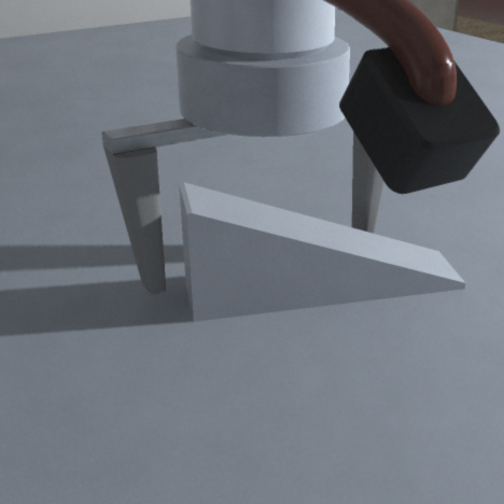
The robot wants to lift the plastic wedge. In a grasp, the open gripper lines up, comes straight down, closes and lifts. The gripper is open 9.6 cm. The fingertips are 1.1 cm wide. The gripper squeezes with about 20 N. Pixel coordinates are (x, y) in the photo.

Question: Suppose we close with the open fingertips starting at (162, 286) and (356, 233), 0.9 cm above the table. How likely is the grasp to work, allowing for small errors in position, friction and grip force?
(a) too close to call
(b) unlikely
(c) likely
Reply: b
